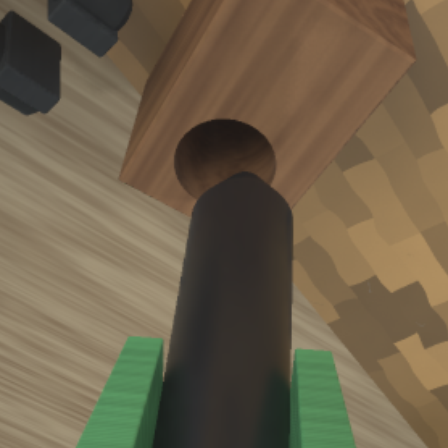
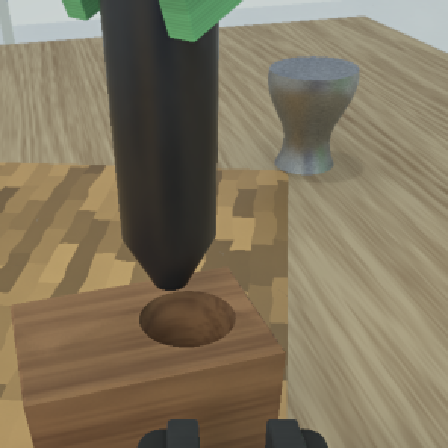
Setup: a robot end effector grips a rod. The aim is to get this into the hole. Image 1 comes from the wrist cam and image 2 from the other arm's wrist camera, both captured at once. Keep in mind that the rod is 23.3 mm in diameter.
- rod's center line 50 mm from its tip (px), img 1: [231, 337]
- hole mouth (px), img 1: [224, 165]

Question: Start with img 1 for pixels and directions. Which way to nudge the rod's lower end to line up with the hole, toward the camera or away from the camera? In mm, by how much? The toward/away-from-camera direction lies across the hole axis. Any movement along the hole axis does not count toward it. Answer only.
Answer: 0 mm
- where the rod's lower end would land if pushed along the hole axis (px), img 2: [172, 309]
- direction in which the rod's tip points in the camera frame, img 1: [0.10, -0.73, 0.67]
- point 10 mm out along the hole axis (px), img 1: [221, 189]
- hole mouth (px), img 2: [187, 317]
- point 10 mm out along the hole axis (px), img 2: [186, 285]
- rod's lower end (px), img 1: [245, 187]
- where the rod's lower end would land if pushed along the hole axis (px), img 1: [247, 166]
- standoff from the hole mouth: 9 mm

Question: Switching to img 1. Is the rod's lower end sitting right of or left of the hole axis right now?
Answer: right

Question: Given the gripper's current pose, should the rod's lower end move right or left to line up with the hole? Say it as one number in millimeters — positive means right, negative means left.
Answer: -6

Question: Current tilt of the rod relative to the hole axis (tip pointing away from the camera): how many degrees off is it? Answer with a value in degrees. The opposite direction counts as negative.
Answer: 0

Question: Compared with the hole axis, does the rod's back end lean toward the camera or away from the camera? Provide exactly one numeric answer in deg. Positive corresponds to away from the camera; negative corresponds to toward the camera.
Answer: 0
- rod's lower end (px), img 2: [170, 281]

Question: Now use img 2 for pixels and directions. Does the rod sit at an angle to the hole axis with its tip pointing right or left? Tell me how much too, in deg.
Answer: 0°
